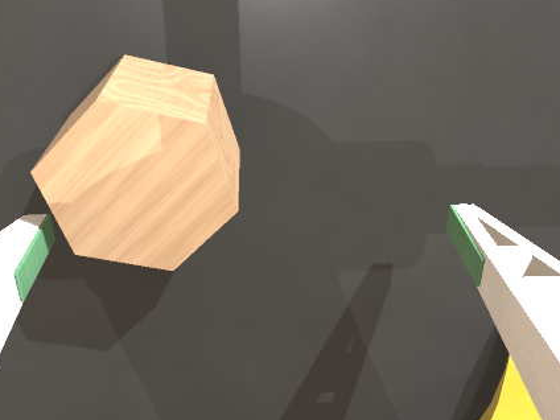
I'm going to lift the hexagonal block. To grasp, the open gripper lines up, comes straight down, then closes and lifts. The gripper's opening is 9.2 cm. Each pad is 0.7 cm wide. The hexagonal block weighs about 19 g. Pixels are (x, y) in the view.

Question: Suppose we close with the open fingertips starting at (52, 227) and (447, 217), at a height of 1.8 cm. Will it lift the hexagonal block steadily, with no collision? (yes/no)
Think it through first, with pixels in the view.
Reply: Way in: clear.
The fingers overlap it by 1.1 cm from their tips.
They meet a corner or a slope.
That's too steep for friction to hold.
Answer: no
